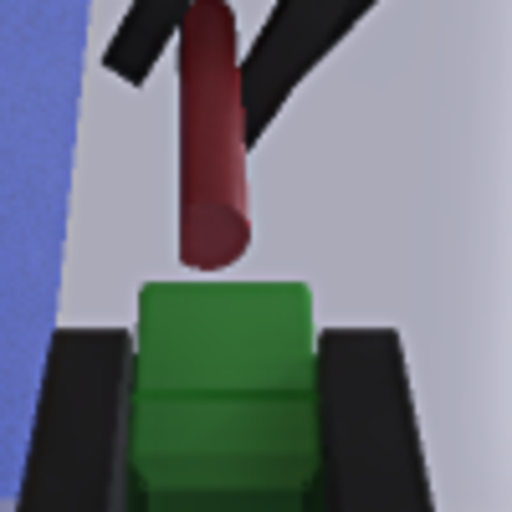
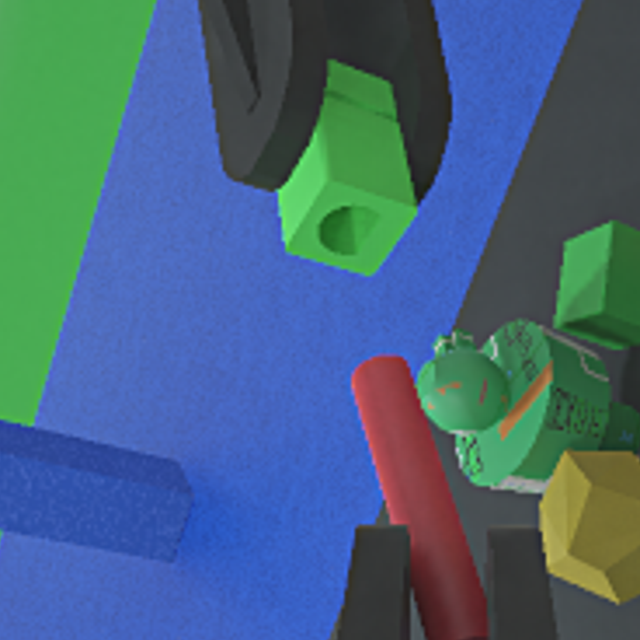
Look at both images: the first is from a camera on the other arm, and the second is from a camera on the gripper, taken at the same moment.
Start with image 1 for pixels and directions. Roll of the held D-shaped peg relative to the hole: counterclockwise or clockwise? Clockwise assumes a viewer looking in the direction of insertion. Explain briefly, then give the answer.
Across its tip, its midline runs from (175, 233) to (241, 239)
Matched to the hole, that would run from (174, 237) to (241, 236)
So it's rolled about 7° counterclockwise
=> Counterclockwise

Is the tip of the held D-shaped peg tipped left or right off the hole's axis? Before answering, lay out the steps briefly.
Tip at (208, 236)
30 mm back along its center line: (202, 63)
If it were straight, that would be at (210, 98)
The difference has a component of 8.7 px left
At about 10.06 px/mm, that's 8.7 / 10.06 = 0.9 mm
Its tail end leans asin(0.9 / 30) = 2° that way, so its tip points right
=> Right

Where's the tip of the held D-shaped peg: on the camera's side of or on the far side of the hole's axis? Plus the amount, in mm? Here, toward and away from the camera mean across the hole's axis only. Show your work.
Image 1: tip at (208, 236), hole at (225, 354)
Image 2: tip at (381, 377), hole at (351, 230)
Let g be the gap along the axis, d the offset away from image 1's camera, and s the offset to the right in image 1
s ≈ -1.5 mm
In image 1 it looks 10.1 mm out along the axis: 0.52 g - 0.86 d - 0.01 s = 10.1
In image 2 it looks 16.5 mm out along the axis: 0.72 g + 0.58 d - 0.39 s = 16.5
Solving: g = 21.2 mm, d = 1.1 mm
=> 1.1 mm to the far side

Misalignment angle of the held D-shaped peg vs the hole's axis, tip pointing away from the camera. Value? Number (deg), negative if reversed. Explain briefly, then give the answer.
Tip at (208, 236)
30 mm back along its center line: (202, 63)
If it were straight, that would be at (210, 98)
The difference has a component of 35.9 px towards the camera
At about 9.41 px/mm, that's 35.9 / 9.41 = 3.8 mm
Its tail end leans asin(3.8 / 30) = 7° that way, so its tip points away from the camera
=> +7
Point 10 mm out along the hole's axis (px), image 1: (225, 289)
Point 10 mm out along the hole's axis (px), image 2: (362, 292)
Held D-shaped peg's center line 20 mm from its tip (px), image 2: (424, 512)
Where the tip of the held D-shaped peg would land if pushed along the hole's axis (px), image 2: (357, 240)
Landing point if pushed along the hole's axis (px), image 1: (205, 367)
